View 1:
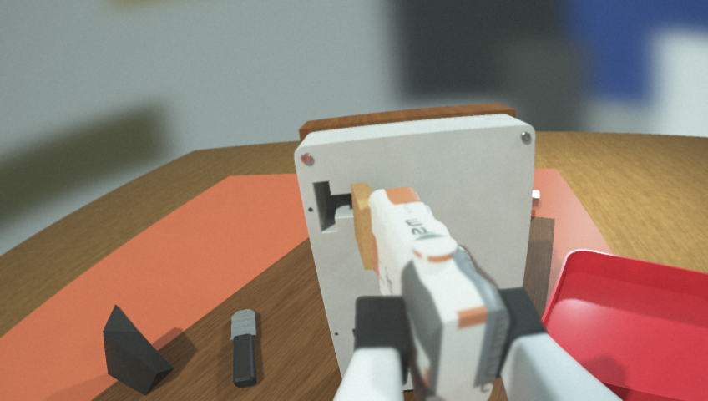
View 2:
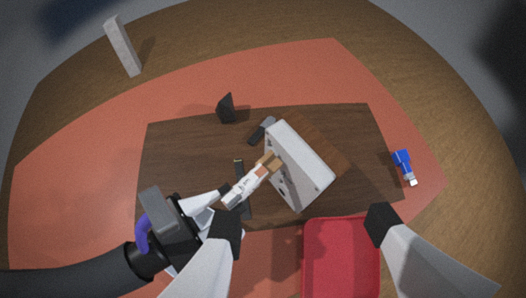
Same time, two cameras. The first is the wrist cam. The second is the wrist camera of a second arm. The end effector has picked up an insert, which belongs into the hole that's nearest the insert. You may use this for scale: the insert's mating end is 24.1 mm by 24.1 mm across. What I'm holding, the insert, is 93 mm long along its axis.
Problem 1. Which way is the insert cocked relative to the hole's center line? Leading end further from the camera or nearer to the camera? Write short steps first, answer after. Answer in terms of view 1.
Leading end at (380, 206)
50 mm back along its center line: (411, 266)
If it were straight, that would be at (386, 272)
The difference has a component of 5.0 px nearer to the camera
At about 2.74 px/mm, that's 5.0 / 2.74 = 1.8 mm
Its rear end leans asin(1.8 / 50) = 2° that way, so its leading end points further from the camera
Final answer: further
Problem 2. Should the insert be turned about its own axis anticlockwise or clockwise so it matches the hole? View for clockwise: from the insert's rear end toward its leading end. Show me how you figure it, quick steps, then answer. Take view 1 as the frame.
Across its leading end, its midline runs from (354, 209) to (406, 203)
Matched to the hole, that would run from (354, 210) to (406, 201)
So it's rolled about 3° clockwise
Final answer: anticlockwise
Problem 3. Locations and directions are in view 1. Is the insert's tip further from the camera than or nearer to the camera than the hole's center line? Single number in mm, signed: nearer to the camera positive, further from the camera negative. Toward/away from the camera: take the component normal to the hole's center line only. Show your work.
View 1: leading end at (380, 206), hole at (344, 205)
View 2: leading end at (276, 158), hole at (272, 148)
Let g be the gap along the axis, d the offset away from view 1's camera, and s the offset to the right in view 1
s ≈ 15.9 mm
In view 1 it looks -2.1 mm out along the axis: 0.4 g + 0.91 d - 0.11 s = -2.1
In view 2 it looks 3.5 mm out along the axis: 0.94 g + 0.32 d - 0.08 s = 3.5
Solving: g = 6.1 mm, d = -3.1 mm
Final answer: 3.1
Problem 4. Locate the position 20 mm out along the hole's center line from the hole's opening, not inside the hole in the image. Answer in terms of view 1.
(341, 226)
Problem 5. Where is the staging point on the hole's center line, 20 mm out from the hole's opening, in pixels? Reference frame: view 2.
(261, 155)
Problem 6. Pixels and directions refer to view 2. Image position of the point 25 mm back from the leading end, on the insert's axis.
(263, 170)
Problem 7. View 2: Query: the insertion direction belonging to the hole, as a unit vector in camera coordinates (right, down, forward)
[0.80, -0.53, 0.28]
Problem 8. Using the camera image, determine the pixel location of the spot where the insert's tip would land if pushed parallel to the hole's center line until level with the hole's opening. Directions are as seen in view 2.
(279, 156)
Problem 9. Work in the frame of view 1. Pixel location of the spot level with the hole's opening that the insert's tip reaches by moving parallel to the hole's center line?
(379, 200)
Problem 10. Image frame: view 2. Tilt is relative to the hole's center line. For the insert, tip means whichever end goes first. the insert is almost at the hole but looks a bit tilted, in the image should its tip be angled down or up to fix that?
its tip should be angled down.
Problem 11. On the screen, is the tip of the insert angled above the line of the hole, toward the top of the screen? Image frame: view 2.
Yes
